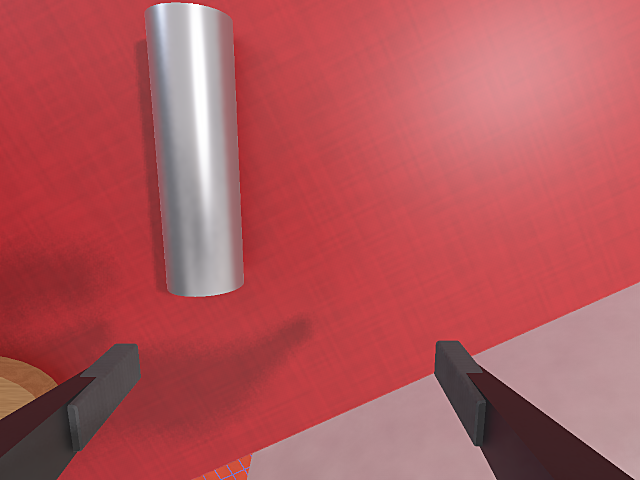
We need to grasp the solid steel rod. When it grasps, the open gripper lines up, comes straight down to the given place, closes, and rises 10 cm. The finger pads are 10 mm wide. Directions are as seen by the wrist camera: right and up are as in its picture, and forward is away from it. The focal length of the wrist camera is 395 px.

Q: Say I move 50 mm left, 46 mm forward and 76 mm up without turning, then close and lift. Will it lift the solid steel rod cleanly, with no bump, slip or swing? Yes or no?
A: No

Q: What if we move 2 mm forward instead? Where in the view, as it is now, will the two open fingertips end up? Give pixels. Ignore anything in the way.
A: [142, 359] and [433, 356]

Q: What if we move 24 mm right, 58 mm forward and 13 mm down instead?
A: [242, 350] and [447, 348]

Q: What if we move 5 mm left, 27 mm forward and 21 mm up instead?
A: [158, 289] and [403, 287]

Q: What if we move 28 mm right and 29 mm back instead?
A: [196, 393] and [568, 389]
